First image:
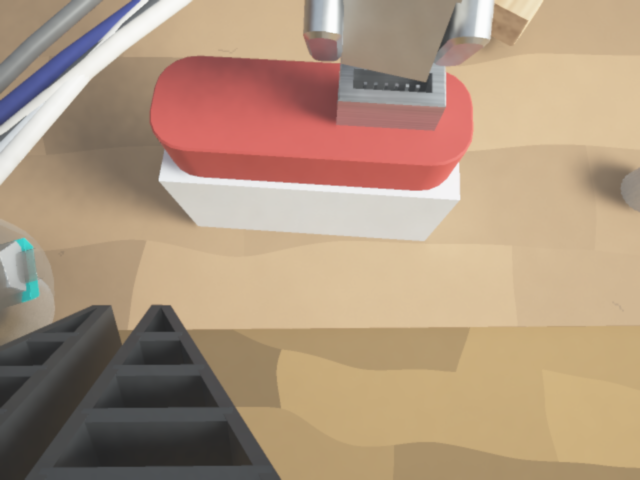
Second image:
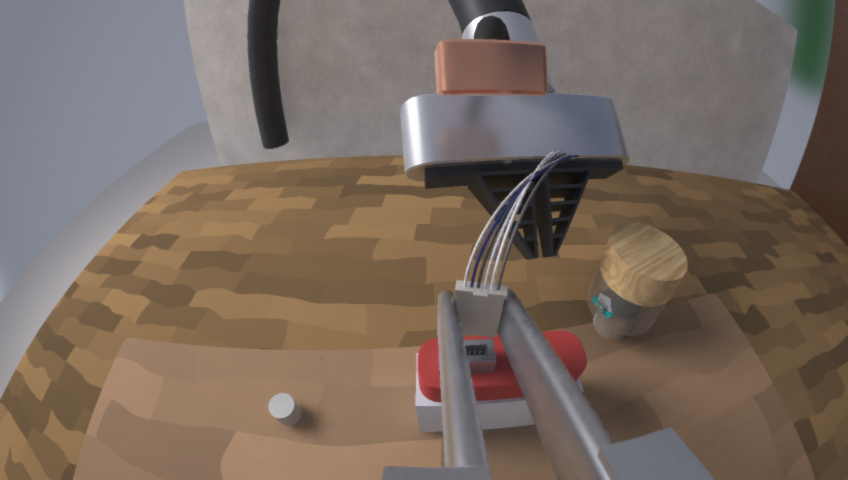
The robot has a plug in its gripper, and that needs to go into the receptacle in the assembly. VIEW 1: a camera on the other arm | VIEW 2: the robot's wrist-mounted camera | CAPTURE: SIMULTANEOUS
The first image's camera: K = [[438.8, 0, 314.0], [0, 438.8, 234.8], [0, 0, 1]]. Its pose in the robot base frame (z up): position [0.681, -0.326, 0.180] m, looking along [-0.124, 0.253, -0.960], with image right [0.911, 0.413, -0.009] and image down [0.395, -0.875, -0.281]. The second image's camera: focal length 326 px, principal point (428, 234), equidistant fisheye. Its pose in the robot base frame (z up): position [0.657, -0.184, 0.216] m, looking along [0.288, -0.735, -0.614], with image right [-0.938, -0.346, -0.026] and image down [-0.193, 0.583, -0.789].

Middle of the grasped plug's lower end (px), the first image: (385, 63)
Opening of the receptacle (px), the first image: (392, 80)
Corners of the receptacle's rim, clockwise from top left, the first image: (353, 68), (432, 73), (432, 93), (352, 88)
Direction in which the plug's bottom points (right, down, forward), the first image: [0.04, 0.21, 0.98]
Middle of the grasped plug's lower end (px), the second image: (475, 330)
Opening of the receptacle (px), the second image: (467, 350)
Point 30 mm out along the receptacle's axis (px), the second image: (472, 308)
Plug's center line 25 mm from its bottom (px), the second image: (481, 288)
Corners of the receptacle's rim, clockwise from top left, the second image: (445, 346), (486, 344), (488, 354), (446, 356)
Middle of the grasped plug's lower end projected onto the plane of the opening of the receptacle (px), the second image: (473, 343)
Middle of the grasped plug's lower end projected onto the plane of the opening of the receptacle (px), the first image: (379, 92)

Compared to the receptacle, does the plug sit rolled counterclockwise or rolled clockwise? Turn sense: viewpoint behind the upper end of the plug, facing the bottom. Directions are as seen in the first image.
Clockwise

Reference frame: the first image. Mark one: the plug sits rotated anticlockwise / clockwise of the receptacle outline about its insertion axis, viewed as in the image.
clockwise

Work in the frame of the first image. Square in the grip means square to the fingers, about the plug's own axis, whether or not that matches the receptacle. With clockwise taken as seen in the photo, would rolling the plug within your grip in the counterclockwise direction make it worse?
No

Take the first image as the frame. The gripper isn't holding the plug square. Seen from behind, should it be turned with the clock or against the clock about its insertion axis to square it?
It should be turned against the clock.

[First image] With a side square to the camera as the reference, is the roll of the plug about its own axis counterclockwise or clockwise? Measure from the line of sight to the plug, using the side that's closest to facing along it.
Clockwise

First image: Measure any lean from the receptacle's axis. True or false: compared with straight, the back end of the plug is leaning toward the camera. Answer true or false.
true

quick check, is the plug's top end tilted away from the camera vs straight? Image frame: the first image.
no

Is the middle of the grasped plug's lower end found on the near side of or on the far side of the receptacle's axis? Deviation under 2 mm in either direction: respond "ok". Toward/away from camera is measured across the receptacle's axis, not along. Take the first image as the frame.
Near side

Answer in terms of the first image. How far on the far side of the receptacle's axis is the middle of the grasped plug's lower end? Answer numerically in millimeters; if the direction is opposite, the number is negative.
-4

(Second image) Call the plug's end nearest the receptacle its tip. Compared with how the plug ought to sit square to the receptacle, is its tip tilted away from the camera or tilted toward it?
Toward it
